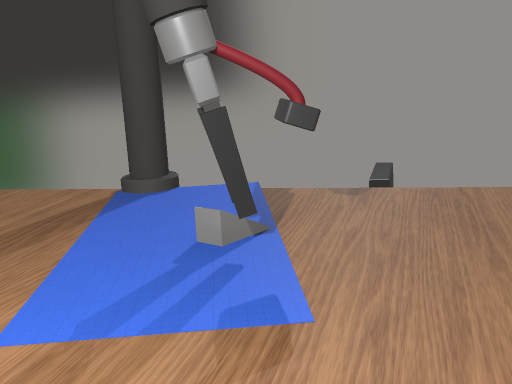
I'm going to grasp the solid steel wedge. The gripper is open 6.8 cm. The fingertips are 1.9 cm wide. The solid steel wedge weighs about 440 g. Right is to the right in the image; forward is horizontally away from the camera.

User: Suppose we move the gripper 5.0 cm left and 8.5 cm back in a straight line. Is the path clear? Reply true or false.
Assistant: false
